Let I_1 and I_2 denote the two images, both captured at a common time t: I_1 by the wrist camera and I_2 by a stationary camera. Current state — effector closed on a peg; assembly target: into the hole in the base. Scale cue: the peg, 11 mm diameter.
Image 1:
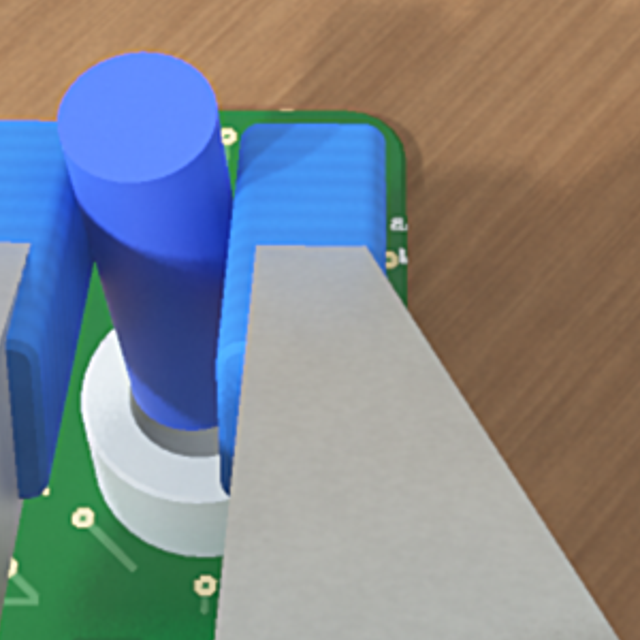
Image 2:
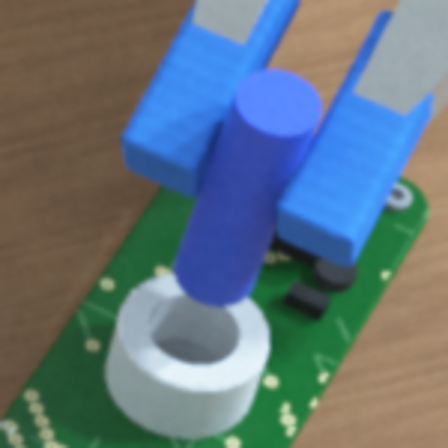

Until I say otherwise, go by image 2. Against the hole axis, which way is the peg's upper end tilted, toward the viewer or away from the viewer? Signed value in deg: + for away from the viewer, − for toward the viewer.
-1
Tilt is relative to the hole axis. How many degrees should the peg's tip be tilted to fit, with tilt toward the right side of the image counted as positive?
3°
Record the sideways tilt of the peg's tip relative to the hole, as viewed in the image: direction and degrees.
Left, 3°
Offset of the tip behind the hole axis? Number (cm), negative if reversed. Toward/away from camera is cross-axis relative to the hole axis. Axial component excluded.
0.29
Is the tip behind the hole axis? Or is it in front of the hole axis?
Behind
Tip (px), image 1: (196, 371)
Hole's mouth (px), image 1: (202, 392)
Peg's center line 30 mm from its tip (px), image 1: (147, 162)
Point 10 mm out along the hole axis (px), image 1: (194, 333)
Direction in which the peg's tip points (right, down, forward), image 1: [0.06, 0.54, 0.84]
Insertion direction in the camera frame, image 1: [0.01, 0.54, 0.84]
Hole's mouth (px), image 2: (194, 329)
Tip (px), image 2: (213, 274)
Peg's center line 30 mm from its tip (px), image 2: (267, 131)
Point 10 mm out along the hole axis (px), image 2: (207, 283)
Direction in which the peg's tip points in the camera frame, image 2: [-0.07, 0.59, 0.81]
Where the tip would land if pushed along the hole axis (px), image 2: (201, 315)
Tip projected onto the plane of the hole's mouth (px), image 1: (203, 421)
